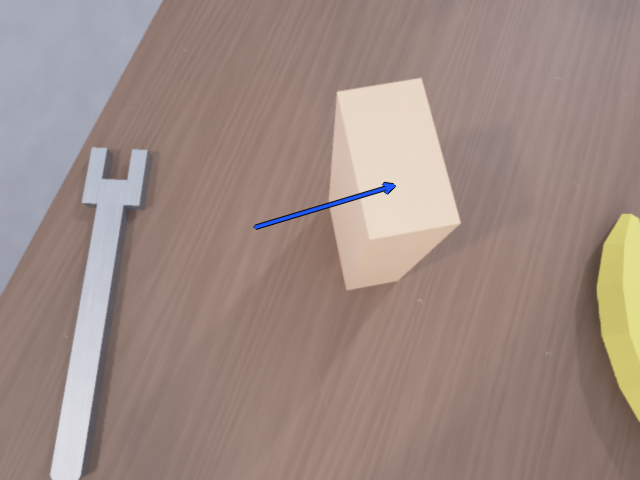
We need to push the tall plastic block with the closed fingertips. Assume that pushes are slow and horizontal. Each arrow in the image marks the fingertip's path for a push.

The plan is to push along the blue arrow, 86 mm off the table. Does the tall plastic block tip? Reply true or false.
true
